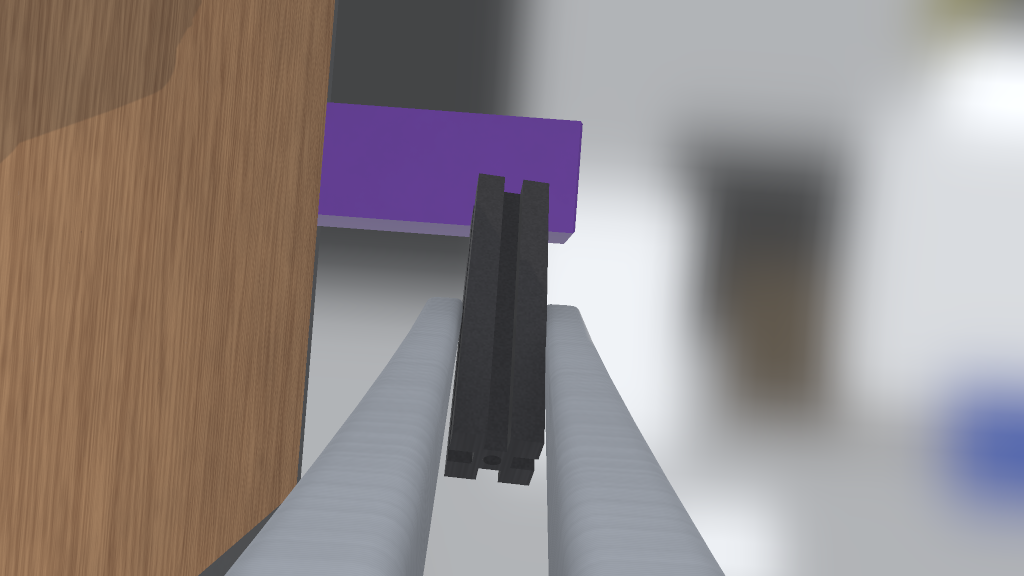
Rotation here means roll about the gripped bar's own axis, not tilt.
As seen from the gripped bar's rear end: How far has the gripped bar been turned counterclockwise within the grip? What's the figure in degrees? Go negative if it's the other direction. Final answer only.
-6.0
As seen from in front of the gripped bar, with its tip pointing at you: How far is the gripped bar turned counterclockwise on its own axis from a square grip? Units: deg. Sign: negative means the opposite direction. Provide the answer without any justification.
6.0
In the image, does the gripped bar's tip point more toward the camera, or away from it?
Away
